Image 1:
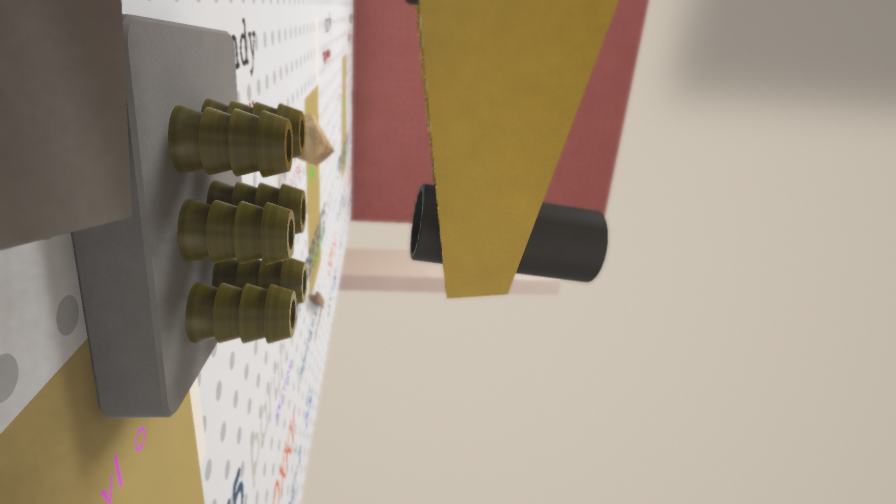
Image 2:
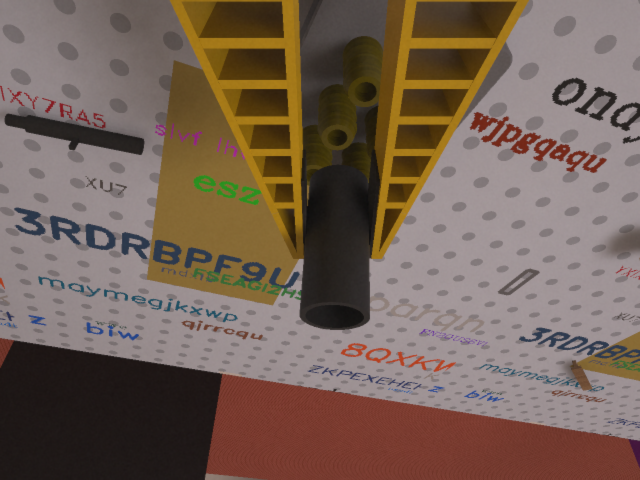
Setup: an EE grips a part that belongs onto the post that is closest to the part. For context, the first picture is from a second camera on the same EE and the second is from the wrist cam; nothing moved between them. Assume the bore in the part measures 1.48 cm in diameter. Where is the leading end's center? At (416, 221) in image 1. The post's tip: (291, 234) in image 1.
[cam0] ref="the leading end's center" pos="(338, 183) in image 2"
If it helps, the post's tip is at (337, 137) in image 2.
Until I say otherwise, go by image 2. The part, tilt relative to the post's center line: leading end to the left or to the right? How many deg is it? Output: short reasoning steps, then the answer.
Leading end at (338, 183)
30 mm back along its center line: (336, 270)
If it were straight, that would be at (339, 263)
The difference has a component of 3.1 px to the left
At about 3.75 px/mm, that's 3.1 / 3.75 = 0.8 mm
Its back end leans asin(0.8 / 30) = 2° that way, so its leading end points to the right
Answer: Right, 2°
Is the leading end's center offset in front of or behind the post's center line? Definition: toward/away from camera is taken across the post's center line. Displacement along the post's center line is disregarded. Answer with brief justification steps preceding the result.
Image 2: leading end at (338, 183), post at (337, 137)
Image 1: leading end at (416, 221), post at (291, 234)
Let g be the gap along the axis, d the offset away from image 2's camera, and s the offset to the right in image 2
s ≈ 0.5 mm
In image 2 it looks 13.7 mm out along the axis: 0.62 g + 0.79 d = 13.7
In image 1 it looks 27.8 mm out along the axis: 0.99 g + 0.11 d + 0.11 s = 27.8
Solving: g = 28.6 mm, d = -5.1 mm
Answer: In front
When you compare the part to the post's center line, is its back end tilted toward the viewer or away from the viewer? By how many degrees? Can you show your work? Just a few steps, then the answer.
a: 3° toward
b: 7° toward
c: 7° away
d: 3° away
Leading end at (338, 183)
30 mm back along its center line: (336, 270)
If it were straight, that would be at (339, 263)
The difference has a component of 7.4 px away from the viewer
At about 2.18 px/mm, that's 7.4 / 2.18 = 3.4 mm
Its back end leans asin(3.4 / 30) = 7° that way, so its leading end points toward the viewer
Answer: c
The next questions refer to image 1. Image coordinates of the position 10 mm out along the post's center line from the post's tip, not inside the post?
(335, 235)
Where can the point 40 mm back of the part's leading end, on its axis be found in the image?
(577, 244)
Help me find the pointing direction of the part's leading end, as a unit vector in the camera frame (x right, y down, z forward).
[-0.97, -0.13, -0.19]
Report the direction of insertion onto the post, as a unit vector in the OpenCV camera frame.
[-0.99, -0.03, -0.13]
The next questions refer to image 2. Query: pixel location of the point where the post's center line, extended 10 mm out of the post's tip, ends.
(337, 156)
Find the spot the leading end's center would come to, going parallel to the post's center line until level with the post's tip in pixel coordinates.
(338, 126)
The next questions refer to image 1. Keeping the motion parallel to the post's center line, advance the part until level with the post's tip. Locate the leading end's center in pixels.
(289, 216)
